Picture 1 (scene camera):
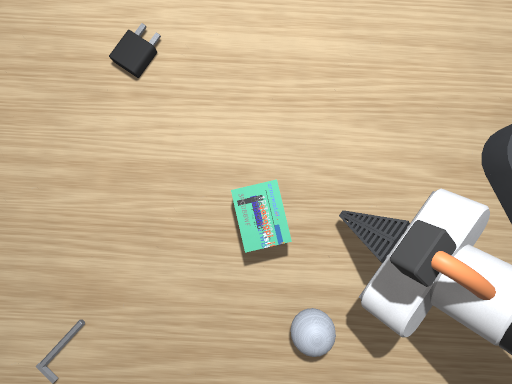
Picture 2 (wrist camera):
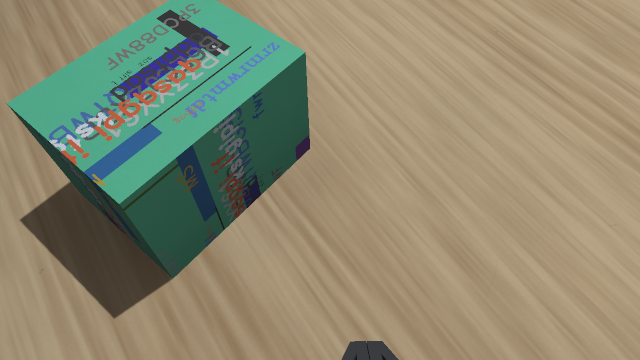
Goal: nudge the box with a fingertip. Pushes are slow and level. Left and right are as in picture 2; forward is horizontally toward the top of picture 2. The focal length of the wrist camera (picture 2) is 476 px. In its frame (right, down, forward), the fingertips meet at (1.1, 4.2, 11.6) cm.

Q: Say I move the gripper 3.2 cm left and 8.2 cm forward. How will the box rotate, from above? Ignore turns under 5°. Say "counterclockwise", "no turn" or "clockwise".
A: counterclockwise

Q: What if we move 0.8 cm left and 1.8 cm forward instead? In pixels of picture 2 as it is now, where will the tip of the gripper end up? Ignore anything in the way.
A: (330, 283)
